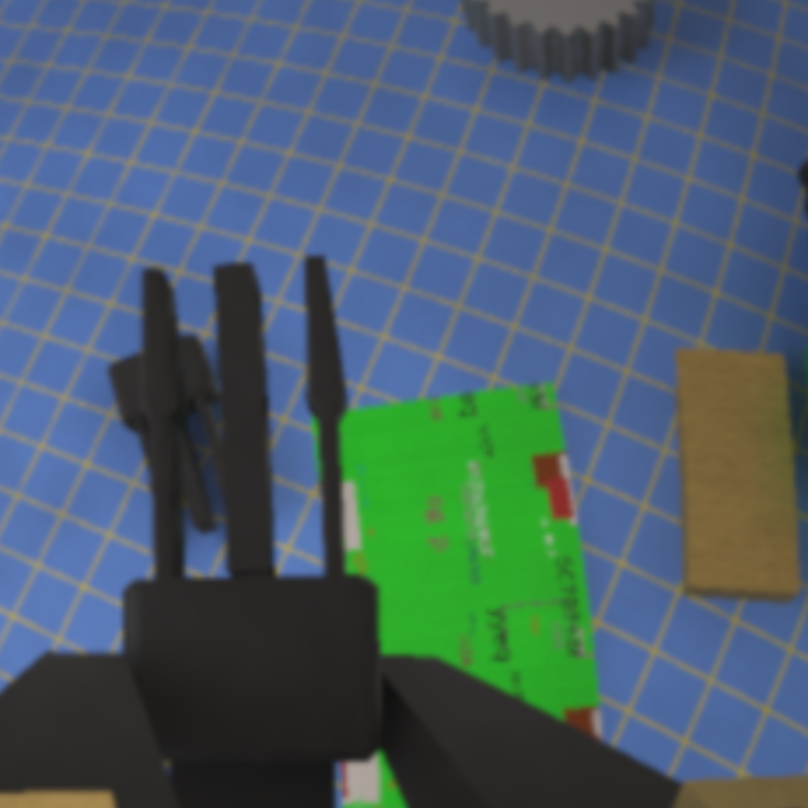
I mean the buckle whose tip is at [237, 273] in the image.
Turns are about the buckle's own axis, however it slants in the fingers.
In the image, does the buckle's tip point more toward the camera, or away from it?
Away
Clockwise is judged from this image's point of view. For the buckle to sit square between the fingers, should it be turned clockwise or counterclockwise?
Clockwise
